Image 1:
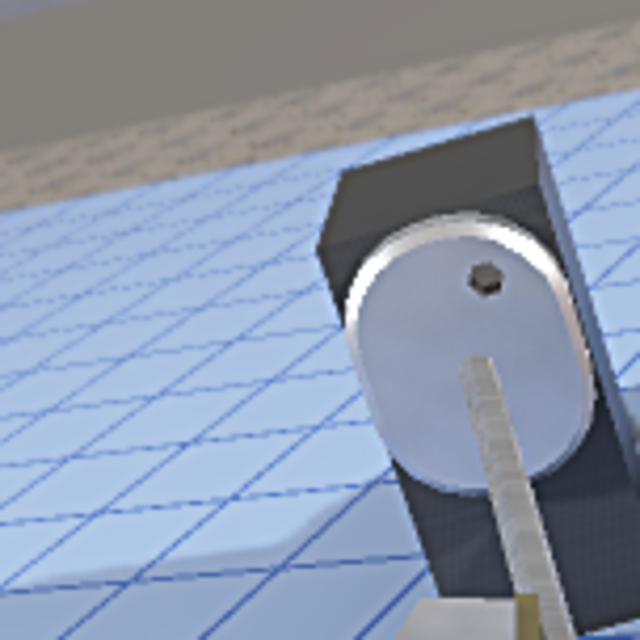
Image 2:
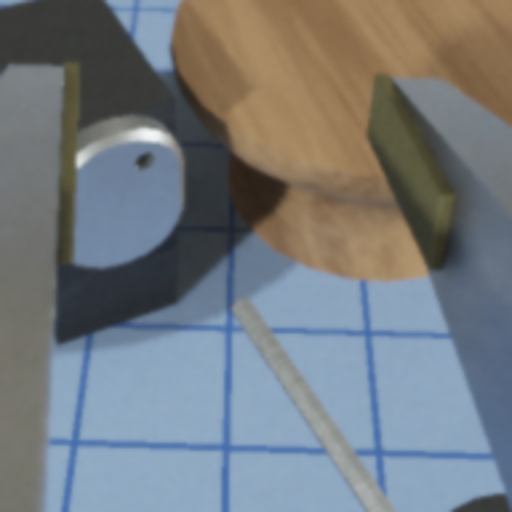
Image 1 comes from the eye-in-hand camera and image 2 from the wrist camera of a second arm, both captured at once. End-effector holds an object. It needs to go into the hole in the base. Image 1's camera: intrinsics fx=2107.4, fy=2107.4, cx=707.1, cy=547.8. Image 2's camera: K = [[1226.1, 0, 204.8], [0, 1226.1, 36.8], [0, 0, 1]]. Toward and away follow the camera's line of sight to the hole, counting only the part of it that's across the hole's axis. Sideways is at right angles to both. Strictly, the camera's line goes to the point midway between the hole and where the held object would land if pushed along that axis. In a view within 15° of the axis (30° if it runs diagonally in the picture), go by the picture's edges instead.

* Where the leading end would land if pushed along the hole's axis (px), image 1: [481, 265]
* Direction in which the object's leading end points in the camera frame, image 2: [-0.49, -0.62, 0.62]
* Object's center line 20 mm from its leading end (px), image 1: [501, 458]
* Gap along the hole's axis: 39.5 mm
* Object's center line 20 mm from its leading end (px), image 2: [308, 405]

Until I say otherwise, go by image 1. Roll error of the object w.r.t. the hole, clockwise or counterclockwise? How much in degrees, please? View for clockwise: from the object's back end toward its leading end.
Hard to tell from this view: somewhere between 36.0° clockwise and 5.0° clockwise. A closer look or another angle would help.
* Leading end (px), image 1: [477, 369]

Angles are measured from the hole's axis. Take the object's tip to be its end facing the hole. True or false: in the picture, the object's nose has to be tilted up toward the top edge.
False

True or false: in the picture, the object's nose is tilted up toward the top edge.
True
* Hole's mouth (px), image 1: [486, 279]
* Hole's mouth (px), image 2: [144, 161]
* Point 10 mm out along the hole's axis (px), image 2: [166, 195]

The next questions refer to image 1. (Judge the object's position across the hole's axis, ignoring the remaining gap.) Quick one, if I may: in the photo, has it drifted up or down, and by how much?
Up, 1.7 mm

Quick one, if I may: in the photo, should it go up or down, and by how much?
Down, 1.7 mm
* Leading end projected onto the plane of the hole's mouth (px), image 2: [144, 154]

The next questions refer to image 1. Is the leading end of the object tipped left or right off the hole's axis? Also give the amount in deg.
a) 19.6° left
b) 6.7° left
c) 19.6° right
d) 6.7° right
b

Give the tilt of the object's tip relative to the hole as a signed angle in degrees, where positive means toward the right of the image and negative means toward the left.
-6.7°
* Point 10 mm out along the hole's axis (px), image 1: [485, 303]
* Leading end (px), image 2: [239, 304]
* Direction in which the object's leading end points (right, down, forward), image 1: [-0.20, -0.47, 0.86]

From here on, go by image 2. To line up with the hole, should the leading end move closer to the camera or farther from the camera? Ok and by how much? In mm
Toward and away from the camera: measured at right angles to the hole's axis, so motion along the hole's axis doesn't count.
1.6 mm farther

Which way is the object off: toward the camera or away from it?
Toward the camera, 1.6 mm.
